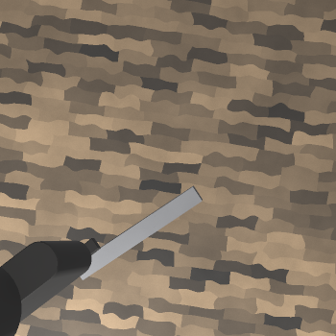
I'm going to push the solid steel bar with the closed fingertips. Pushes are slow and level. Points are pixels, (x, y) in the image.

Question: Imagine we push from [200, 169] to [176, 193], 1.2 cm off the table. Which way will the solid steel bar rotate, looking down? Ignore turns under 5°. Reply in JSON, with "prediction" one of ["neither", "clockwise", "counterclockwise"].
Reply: {"prediction": "neither"}
